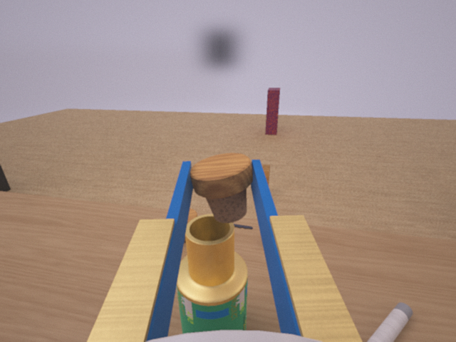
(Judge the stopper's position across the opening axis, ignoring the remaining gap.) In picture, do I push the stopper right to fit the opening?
No

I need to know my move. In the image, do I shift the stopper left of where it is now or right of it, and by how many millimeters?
Left of it, 15.8 mm

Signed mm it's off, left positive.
-15.8 mm

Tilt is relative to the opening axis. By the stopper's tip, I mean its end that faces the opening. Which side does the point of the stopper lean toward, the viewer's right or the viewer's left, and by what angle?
The viewer's right, 11°

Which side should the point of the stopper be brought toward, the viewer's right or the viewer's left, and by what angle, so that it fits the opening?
The viewer's left, 11°

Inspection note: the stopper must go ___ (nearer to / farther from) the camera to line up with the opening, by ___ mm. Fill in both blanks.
Nearer to, 1.8 mm

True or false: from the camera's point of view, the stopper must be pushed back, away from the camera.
False
